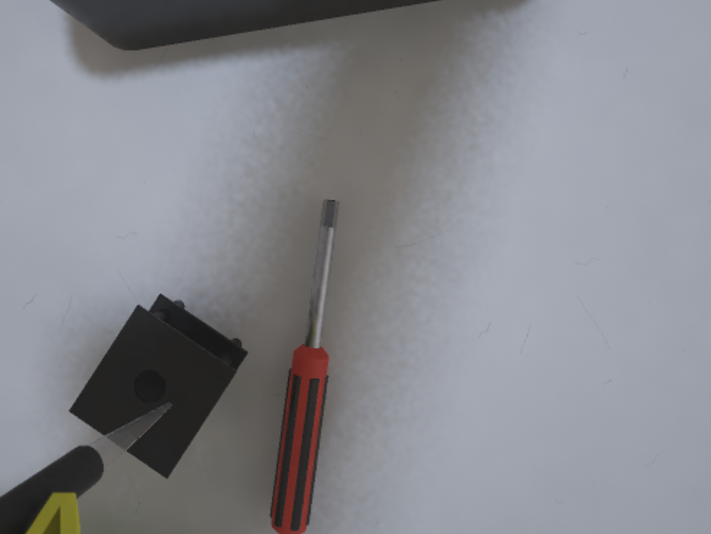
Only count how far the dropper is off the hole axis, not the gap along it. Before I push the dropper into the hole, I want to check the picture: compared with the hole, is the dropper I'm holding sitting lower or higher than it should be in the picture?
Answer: lower

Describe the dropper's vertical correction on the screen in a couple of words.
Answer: Move it up

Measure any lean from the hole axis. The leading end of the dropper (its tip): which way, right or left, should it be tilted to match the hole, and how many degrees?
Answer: Left, 10°

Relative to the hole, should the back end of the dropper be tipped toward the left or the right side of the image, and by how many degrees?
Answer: Toward the right side, 10 degrees

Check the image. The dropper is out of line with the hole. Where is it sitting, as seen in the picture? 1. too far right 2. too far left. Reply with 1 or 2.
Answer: 1

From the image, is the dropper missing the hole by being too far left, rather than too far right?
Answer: No

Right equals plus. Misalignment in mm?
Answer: 7.2 mm
